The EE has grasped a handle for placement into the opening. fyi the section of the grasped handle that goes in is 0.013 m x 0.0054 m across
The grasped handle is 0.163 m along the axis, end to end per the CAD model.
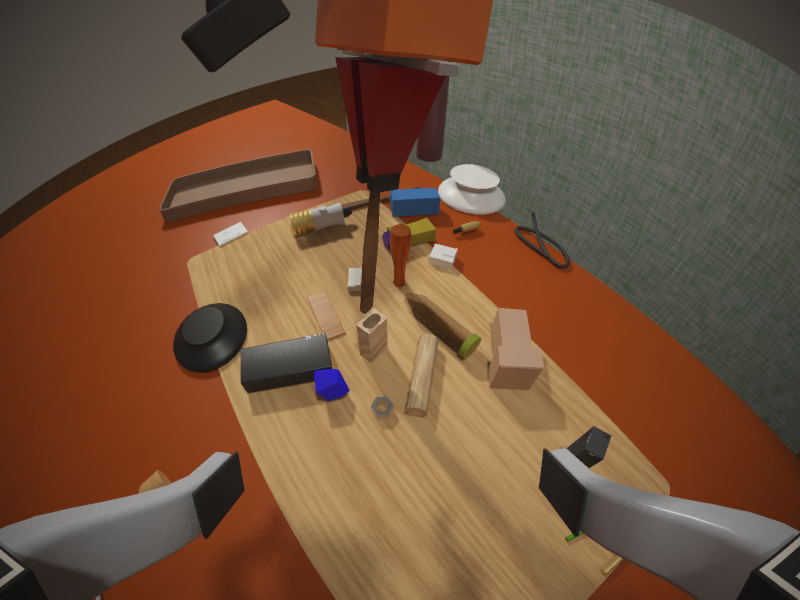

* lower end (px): (366, 311)
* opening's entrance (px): (371, 321)
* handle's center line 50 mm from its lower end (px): (369, 261)
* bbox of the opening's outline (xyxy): [362, 313, 380, 328]
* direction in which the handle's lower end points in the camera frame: [-0.11, 0.73, 0.67]
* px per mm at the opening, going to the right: 1.2
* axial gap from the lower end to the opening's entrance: 8 mm
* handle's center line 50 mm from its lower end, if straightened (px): (362, 265)
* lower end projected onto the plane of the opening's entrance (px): (366, 317)
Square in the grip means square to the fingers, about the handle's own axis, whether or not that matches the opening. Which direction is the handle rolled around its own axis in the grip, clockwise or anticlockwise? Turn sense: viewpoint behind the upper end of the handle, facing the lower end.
anticlockwise
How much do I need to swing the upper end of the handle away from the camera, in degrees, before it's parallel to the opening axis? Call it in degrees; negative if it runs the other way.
-6
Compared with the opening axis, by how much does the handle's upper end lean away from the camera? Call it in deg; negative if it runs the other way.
6
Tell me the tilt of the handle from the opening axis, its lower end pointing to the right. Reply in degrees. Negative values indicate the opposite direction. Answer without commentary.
-6
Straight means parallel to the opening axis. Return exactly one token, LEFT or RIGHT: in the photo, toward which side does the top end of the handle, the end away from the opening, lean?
RIGHT
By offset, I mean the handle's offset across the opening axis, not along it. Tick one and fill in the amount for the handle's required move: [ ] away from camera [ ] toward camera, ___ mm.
Toward camera, 4 mm
